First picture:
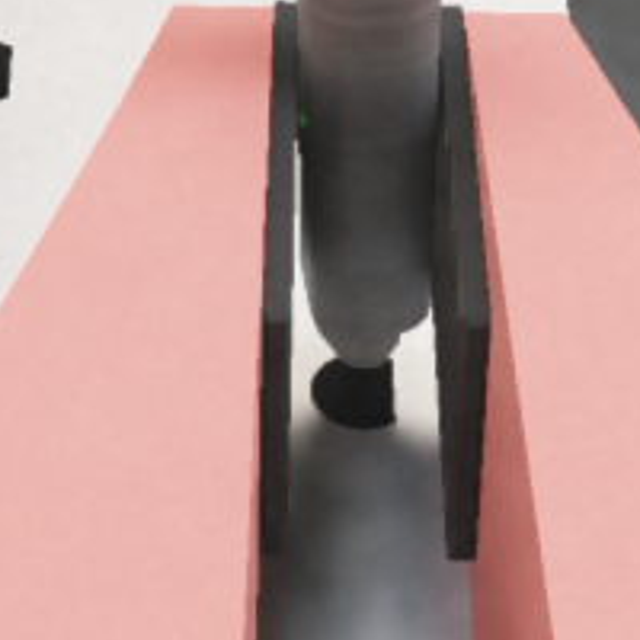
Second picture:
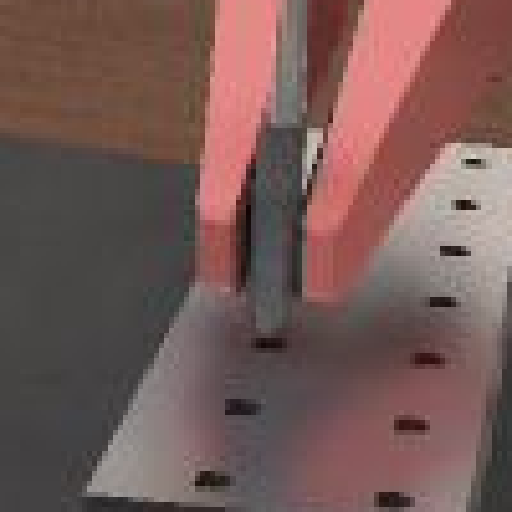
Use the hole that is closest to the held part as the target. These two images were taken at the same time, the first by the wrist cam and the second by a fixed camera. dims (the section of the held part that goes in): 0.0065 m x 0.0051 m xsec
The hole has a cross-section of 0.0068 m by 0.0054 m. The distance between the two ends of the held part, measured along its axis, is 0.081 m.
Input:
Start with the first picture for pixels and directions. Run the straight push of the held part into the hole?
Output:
No. Twist the held part 7 degrees clockwise, as seen from its top. Shift the held part 1 mm closer to the camera. Then guide it straight in.
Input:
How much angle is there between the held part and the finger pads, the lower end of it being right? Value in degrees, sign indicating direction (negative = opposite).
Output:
2
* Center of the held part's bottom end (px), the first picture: (364, 347)
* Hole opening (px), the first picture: (363, 390)
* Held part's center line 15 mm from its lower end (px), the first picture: (365, 168)
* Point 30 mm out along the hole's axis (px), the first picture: (381, 28)
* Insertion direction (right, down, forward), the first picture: [-0.01, 0.70, 0.71]
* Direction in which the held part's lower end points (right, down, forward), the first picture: [0.02, 0.73, 0.69]
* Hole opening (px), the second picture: (265, 343)
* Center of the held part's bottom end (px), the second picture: (265, 331)
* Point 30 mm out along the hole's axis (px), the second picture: (277, 165)
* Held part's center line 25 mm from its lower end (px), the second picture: (278, 184)
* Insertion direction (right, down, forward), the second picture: [-0.07, 0.94, 0.35]
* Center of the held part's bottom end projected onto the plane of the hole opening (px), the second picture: (264, 346)
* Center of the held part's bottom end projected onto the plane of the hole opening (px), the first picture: (362, 375)
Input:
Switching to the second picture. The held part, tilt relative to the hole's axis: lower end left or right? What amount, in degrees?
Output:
1 degree left
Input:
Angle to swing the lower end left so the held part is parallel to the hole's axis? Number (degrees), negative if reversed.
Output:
-1
